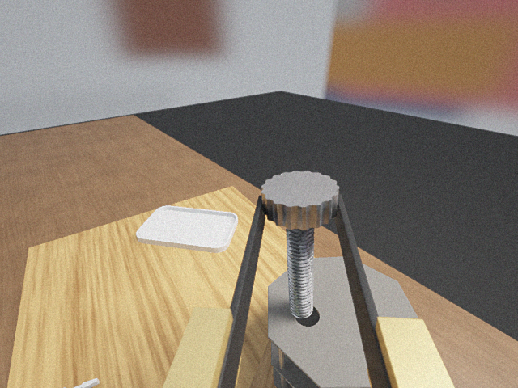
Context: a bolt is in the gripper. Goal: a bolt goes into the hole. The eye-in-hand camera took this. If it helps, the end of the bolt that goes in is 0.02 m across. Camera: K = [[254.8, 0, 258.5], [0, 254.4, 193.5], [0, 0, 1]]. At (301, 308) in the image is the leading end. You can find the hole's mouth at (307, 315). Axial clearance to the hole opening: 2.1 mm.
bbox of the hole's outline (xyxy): [294, 304, 319, 326]
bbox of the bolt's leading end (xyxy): [290, 299, 311, 318]
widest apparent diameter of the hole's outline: 26 px
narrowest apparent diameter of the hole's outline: 22 px
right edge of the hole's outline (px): (319, 315)
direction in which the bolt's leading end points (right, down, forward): [0.09, 0.87, 0.48]
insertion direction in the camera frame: [0.09, 0.87, 0.48]
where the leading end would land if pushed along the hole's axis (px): (301, 310)
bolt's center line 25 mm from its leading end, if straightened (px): (300, 288)
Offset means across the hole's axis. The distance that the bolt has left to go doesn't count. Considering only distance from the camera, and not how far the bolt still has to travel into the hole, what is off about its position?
It is too far from the camera
